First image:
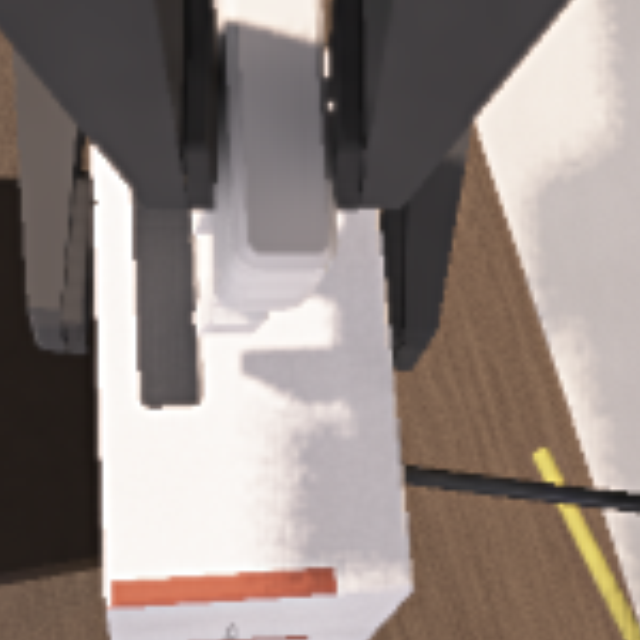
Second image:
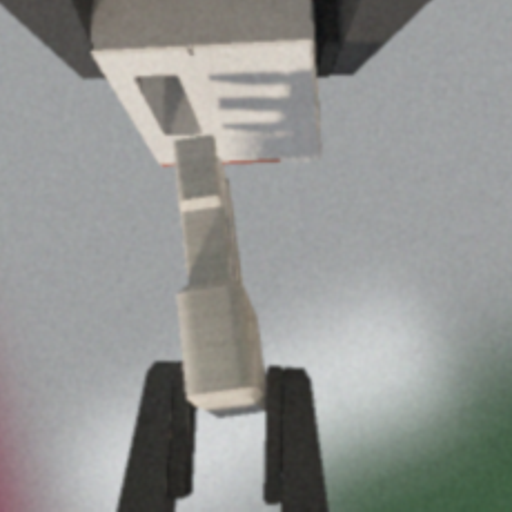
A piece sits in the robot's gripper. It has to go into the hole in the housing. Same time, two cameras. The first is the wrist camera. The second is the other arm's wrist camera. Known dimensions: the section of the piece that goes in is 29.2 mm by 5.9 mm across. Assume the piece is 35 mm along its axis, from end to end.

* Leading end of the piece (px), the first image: [220, 209]
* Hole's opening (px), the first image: [166, 266]
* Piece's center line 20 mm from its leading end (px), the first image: [251, 141]
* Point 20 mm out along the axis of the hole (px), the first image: [167, 207]
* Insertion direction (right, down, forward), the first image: [-0.07, 0.41, 0.91]
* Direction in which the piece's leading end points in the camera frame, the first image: [-0.18, 0.42, 0.89]
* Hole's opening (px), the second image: [170, 107]
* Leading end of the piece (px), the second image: [203, 162]
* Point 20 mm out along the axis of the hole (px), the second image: [169, 234]
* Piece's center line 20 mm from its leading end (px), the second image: [219, 297]
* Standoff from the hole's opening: 0.0099 m
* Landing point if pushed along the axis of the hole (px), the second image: [203, 100]
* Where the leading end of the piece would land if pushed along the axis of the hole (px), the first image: [216, 238]

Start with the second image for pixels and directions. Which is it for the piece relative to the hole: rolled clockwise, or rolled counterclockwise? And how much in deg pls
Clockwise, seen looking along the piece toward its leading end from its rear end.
1 degree clockwise

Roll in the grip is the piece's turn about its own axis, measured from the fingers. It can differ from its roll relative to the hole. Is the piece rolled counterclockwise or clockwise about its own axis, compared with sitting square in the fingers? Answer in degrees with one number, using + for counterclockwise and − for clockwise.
3

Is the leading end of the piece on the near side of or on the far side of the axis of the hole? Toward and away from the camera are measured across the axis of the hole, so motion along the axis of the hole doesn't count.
Near side

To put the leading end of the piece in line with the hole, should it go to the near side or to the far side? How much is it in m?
0.0035 m to the far side

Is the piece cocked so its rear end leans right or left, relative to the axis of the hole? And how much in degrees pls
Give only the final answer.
7 degrees right

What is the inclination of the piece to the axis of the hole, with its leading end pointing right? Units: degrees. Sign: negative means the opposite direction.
-7

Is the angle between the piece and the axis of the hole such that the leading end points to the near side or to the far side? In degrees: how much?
1 degree to the far side

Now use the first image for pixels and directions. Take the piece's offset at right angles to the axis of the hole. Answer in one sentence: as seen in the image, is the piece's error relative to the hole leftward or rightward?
Its error is rightward.

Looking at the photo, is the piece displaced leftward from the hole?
No

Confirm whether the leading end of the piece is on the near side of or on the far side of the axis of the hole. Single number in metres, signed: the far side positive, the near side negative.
0.0034
